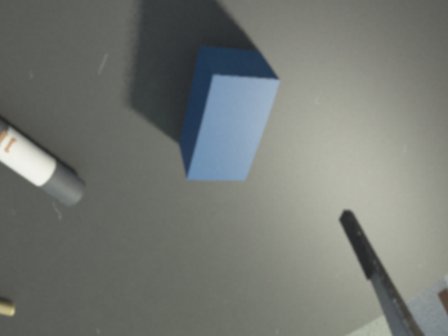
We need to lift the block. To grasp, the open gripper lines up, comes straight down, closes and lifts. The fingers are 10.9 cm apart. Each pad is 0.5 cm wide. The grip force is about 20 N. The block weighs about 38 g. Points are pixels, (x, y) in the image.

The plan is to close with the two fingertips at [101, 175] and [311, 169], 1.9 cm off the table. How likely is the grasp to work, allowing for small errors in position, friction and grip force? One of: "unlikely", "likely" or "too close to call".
too close to call
